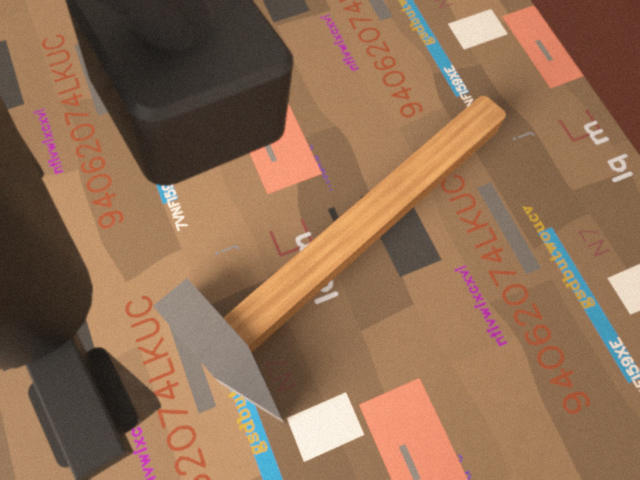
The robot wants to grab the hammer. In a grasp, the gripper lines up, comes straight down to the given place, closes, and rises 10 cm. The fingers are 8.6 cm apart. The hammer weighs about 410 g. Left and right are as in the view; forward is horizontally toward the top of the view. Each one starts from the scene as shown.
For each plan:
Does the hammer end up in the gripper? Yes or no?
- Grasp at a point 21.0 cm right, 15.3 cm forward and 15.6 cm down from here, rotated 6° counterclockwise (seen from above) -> No
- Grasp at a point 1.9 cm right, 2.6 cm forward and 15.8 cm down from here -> No
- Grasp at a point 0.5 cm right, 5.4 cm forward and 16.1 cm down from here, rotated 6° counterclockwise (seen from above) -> No
